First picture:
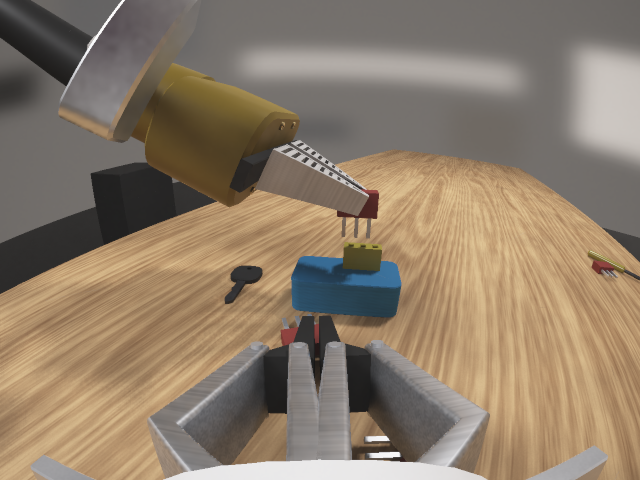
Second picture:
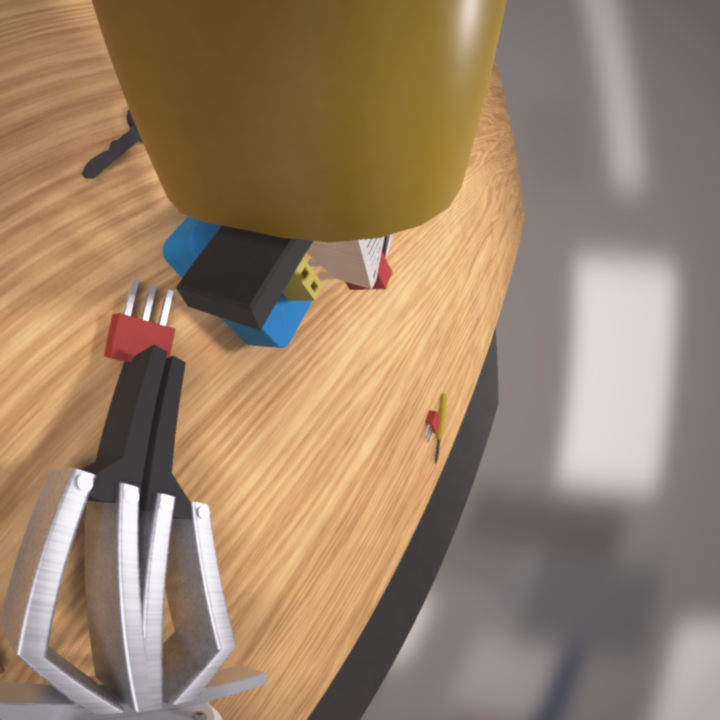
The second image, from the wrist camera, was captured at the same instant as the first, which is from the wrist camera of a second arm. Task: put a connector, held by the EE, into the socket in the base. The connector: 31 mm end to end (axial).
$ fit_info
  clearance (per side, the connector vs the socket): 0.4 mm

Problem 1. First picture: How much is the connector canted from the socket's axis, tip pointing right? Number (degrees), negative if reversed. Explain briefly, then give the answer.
Tip at [355, 237]
10 mm back along its center line: [356, 222]
If it were straight, that would be at [356, 222]
The difference has a component of 0.0 px left
At about 1.56 px/mm, that's 0.0 / 1.56 = 0.0 mm
Its back end leans asin(0.0 / 10) = 0° that way
=> 0

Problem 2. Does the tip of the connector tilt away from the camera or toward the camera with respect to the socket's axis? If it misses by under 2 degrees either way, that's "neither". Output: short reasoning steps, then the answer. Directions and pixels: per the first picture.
If it were straight, the connector would be seen about 68° from end-on
It's seen about 68° from end-on
Its back end leans 68 - 68 = 0°
=> neither

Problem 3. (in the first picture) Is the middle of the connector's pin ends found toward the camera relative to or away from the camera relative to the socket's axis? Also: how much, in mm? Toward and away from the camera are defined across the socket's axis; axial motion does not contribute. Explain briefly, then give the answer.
The first picture: tip at [355, 237], socket at [363, 245]
The second picture: tip at [310, 262], socket at [305, 273]
Let g be the gap along the axis, d the offset away from the first picture's camera, and s the offset to the right in the first picture
s ≈ -5.3 mm
In the first picture it looks 5.3 mm out along the axis: 0.92 g + 0.39 d + 0.01 s = 5.3
In the second picture it looks -4.1 mm across the axis (down is positive): -0.65 d + 0.76 s = -4.1
Solving: g = 5.8 mm, d = 0.1 mm
=> away, 0.1 mm
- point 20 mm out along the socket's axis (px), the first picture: [365, 216]
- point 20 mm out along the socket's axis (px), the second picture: [344, 270]
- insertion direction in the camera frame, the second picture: [-0.85, -0.08, 0.53]
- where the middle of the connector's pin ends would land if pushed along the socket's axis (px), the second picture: [299, 263]
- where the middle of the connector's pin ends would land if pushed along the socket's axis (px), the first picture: [355, 245]

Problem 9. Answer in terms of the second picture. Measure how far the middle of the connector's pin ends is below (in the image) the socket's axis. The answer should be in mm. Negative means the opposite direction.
-4.1
